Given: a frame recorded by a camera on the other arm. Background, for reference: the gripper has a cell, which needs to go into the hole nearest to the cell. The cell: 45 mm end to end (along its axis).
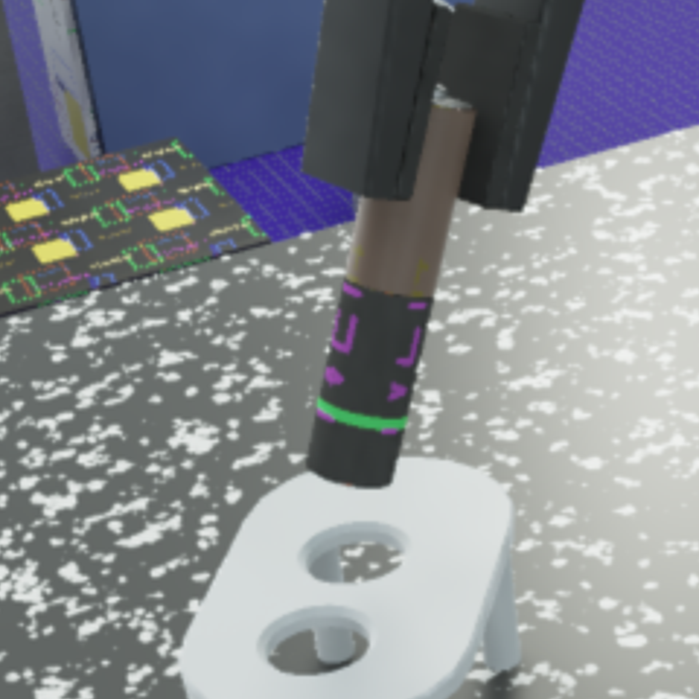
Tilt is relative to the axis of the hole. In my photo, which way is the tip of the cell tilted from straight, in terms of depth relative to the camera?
Toward the camera

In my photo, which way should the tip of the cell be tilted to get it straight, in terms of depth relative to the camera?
Away from the camera

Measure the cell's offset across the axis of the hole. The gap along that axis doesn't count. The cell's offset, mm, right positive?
0.6 mm

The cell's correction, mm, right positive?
-0.6 mm

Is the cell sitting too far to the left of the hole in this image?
No

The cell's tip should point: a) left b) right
b
